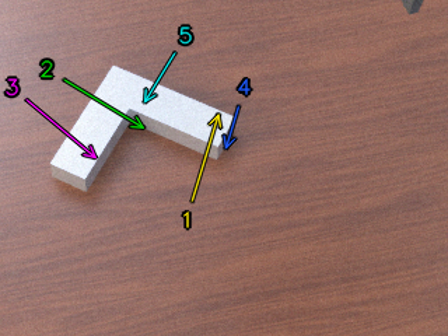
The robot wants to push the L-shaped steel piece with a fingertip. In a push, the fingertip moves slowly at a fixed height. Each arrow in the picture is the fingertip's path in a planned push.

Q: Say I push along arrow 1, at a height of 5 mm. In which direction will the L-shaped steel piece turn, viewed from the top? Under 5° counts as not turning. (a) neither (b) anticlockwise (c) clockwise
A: b
